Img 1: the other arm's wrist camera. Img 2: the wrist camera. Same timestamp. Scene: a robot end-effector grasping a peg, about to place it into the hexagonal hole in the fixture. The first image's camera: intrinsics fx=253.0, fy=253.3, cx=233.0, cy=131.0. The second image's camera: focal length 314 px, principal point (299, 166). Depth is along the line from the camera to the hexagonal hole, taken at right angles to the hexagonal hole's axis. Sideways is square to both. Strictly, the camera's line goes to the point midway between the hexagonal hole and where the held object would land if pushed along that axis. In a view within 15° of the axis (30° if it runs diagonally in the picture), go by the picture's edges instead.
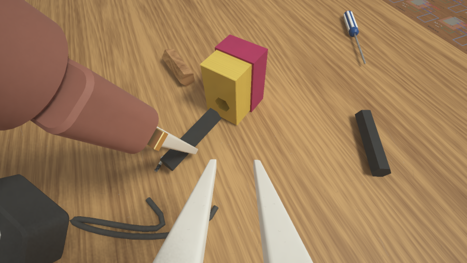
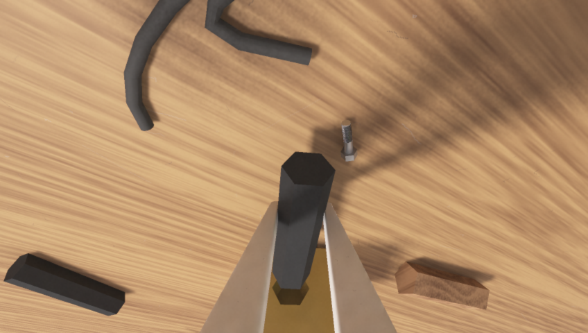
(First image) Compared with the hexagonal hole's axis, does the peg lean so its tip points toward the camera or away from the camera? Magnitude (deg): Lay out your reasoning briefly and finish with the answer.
If it were straight, the peg would be seen about 62° from end-on
It's seen about 67° from end-on
Its rear end leans 67 - 62 = 5° away from the camera, so its tip points toward the camera
Answer: Toward, 5°
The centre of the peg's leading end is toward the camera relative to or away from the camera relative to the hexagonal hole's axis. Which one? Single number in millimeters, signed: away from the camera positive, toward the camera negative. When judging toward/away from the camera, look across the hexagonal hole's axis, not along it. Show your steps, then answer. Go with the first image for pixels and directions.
The first image: tip at (214, 114), hexagonal hole at (222, 104)
The second image: tip at (290, 273), hexagonal hole at (290, 288)
Let g be the gap along the axis, d the offset away from the first image's camera, and s the offset to the right in the first image
s ≈ 1.4 mm
In the first image it looks 14.3 mm out along the axis: 0.86 g + 0.52 d = 14.3
In the second image it looks 7.7 mm out along the axis: 0.36 g + 0.82 d + 0.44 s = 7.7
Solving: g = 15.5 mm, d = 1.8 mm
Answer: 1.8
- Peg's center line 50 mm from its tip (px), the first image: (186, 144)
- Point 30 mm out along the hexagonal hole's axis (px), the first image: (206, 120)
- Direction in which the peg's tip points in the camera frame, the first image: [0.61, -0.69, 0.39]
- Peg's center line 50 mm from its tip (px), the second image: (300, 217)
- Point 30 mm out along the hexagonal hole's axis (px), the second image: (292, 265)
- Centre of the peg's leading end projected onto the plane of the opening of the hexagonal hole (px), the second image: (290, 284)
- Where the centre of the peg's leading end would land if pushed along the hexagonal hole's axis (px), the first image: (222, 106)
